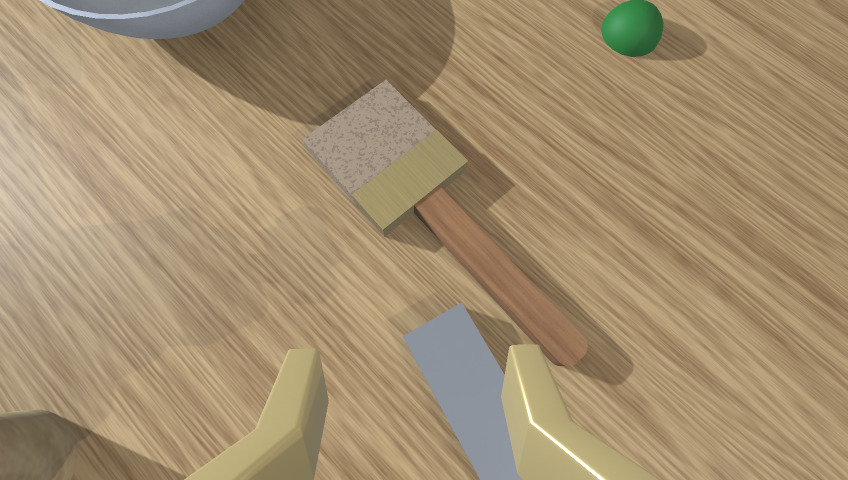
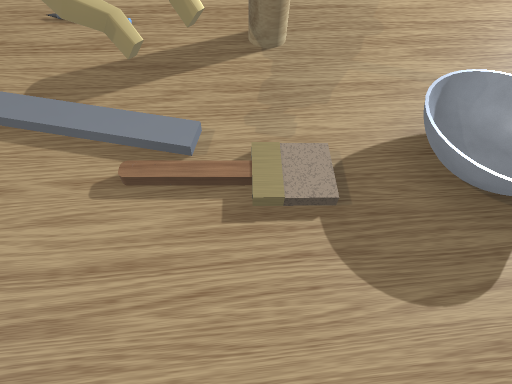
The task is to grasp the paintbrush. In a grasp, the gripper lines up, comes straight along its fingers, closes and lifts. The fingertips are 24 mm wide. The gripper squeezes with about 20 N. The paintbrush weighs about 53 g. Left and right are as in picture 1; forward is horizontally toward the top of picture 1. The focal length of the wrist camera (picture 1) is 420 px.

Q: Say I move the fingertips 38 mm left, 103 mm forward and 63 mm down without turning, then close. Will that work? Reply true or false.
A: false

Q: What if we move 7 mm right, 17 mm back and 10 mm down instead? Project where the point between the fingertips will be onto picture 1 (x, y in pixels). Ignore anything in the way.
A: [437, 435]

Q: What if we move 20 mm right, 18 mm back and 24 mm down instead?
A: [475, 430]

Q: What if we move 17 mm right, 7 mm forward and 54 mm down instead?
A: [456, 354]

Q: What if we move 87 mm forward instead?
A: [416, 112]
